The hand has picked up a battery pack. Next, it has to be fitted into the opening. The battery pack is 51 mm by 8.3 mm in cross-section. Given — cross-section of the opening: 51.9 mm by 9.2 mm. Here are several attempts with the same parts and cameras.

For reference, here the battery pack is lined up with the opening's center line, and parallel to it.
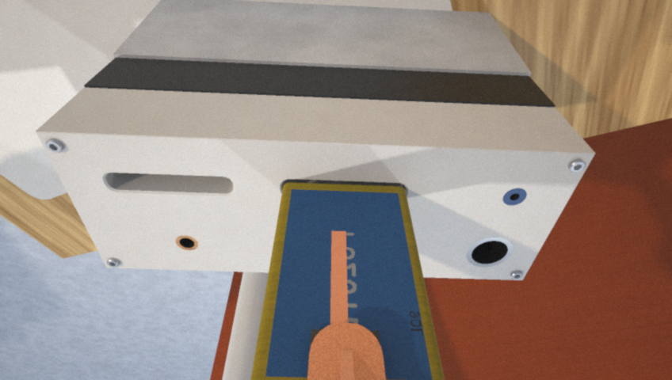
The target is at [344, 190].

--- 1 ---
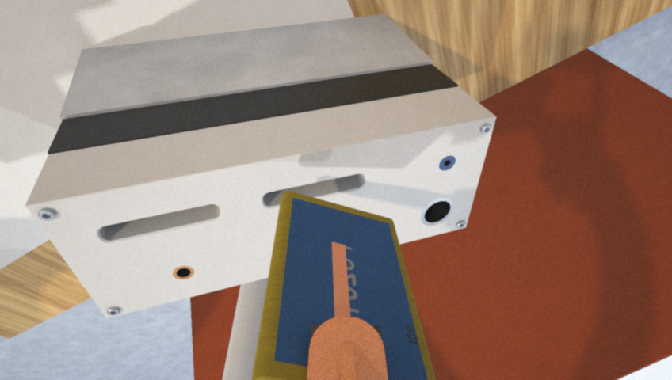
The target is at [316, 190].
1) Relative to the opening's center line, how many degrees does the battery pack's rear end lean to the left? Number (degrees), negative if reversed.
12
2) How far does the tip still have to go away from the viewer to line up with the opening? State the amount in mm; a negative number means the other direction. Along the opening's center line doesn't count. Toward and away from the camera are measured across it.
6.1
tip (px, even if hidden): [338, 211]
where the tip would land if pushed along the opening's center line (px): [322, 177]

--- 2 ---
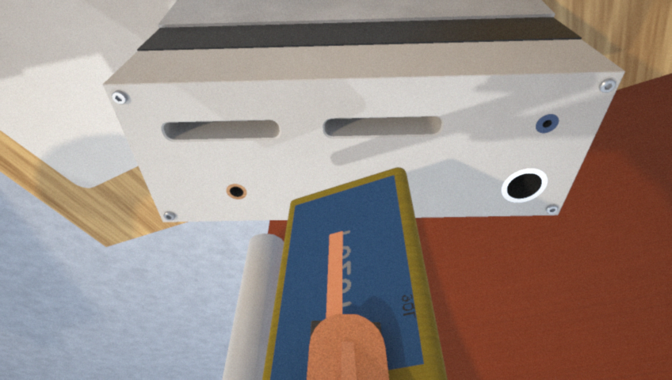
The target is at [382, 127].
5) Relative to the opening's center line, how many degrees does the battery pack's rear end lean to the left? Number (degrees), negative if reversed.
1
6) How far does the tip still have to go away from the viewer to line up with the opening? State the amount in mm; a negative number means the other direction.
-12.3
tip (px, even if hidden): [346, 190]
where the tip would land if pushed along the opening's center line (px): [345, 154]

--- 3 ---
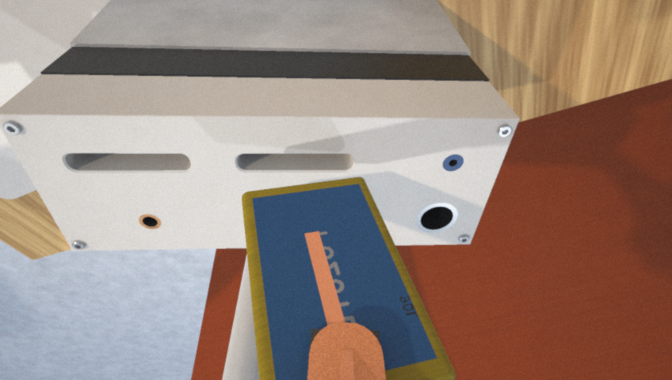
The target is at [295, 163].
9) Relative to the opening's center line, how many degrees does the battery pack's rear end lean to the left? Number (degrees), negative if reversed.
-10
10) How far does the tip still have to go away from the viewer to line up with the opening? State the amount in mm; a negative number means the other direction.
0.0
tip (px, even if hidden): [304, 190]
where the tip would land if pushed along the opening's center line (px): [304, 163]

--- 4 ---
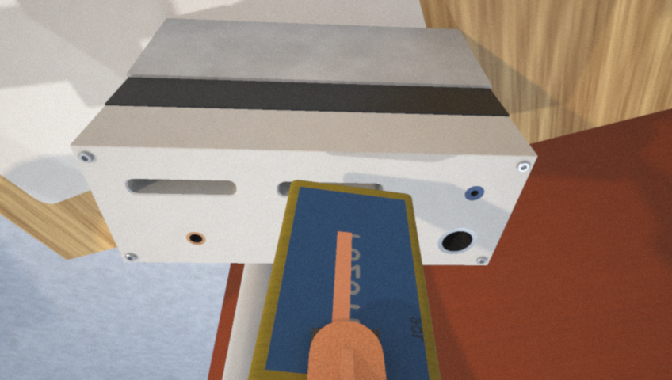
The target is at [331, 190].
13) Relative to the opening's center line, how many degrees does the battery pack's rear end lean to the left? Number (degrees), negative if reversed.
4
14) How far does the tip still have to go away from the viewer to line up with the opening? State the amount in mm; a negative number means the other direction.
17.7
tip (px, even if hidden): [351, 193]
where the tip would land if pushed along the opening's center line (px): [348, 160]

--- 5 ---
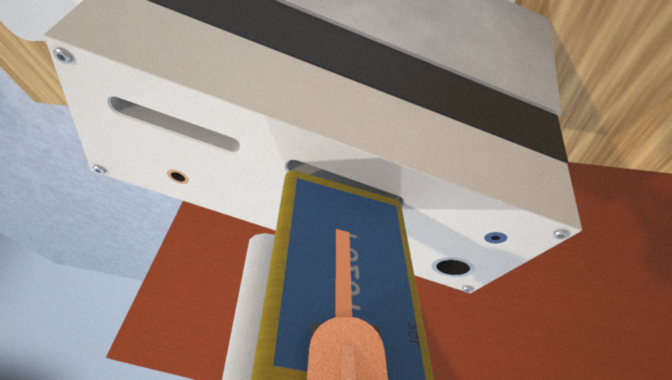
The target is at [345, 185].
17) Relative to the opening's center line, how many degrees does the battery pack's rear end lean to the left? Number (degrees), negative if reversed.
-9
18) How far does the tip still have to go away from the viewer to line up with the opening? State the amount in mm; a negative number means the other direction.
0.0
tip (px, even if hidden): [344, 191]
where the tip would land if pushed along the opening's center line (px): [345, 185]

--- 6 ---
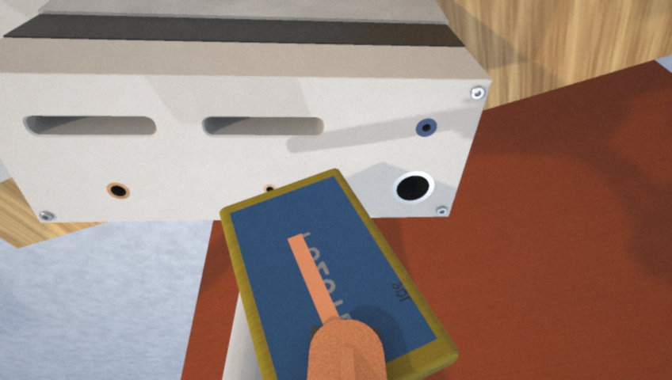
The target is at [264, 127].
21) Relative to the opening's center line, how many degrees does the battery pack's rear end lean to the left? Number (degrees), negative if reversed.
-18
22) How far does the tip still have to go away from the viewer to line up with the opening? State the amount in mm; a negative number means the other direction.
-12.3
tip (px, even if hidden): [281, 193]
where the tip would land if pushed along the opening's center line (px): [284, 152]

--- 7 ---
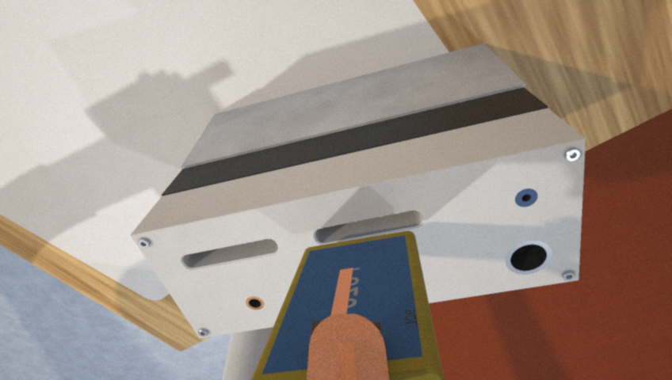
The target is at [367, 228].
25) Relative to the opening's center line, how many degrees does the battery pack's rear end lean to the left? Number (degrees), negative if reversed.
3
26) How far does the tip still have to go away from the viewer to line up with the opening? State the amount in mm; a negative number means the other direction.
-1.3
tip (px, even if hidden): [359, 246]
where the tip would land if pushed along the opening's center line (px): [359, 230]
